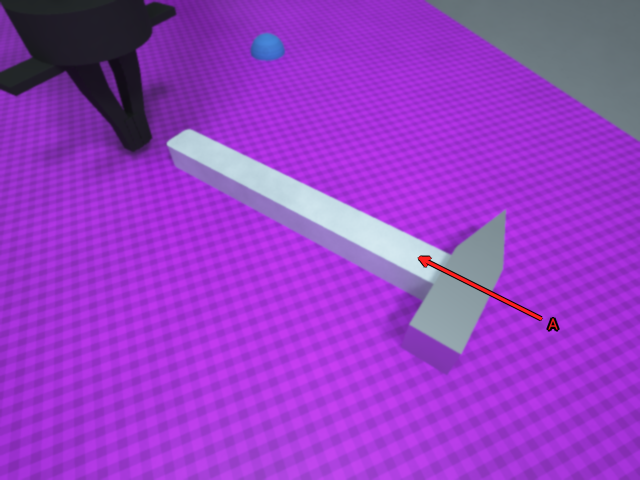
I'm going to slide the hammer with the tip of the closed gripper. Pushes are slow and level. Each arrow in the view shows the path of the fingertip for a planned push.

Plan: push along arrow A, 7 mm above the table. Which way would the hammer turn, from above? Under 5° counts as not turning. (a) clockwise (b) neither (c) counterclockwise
c
